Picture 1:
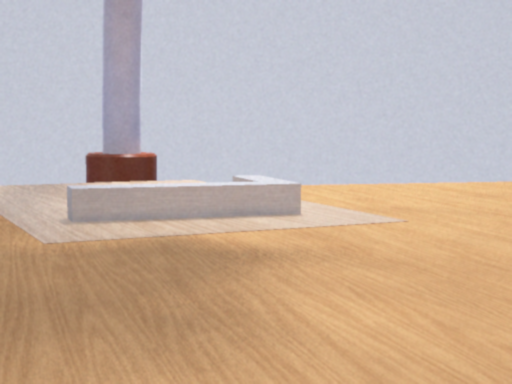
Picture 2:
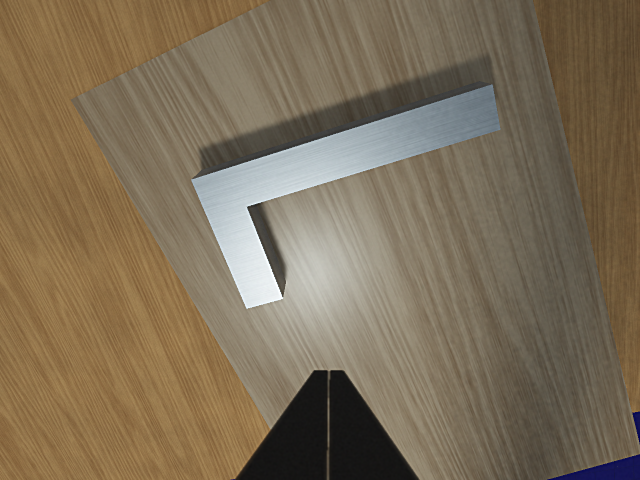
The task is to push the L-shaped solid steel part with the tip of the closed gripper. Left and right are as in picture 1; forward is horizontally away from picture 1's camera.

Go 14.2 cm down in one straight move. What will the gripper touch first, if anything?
Nothing
